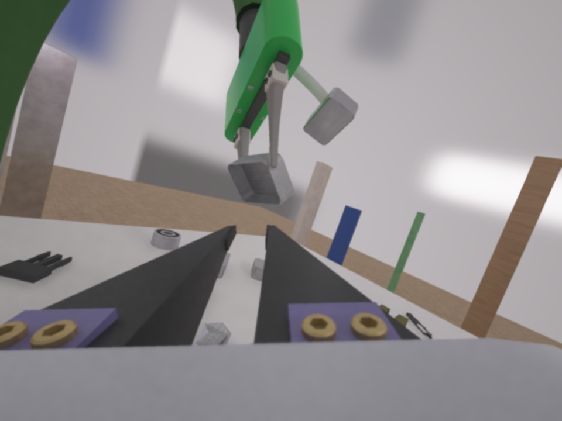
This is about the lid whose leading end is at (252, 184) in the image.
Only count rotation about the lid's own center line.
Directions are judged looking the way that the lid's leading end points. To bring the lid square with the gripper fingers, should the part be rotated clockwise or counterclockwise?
Clockwise

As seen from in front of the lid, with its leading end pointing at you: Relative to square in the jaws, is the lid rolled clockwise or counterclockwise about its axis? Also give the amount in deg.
Clockwise, 28 degrees

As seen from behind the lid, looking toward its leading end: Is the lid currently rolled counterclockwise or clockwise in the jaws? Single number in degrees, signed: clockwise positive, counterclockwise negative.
-28

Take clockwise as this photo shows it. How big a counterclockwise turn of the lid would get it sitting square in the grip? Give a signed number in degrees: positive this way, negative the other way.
28
